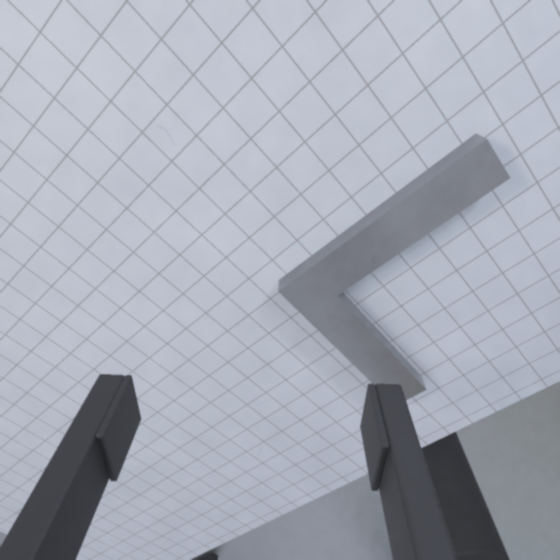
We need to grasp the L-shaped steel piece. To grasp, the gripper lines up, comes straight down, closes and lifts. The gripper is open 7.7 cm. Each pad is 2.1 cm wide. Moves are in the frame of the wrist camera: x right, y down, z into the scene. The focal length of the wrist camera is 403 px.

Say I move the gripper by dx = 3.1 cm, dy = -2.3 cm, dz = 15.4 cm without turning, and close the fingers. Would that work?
No.

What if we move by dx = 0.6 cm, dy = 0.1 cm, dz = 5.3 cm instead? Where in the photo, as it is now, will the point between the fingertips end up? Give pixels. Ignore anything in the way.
(271, 370)

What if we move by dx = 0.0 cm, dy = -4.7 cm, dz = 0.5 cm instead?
(251, 262)

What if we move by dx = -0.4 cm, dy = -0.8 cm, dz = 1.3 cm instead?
(241, 368)

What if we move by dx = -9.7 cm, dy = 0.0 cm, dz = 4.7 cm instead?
(46, 370)
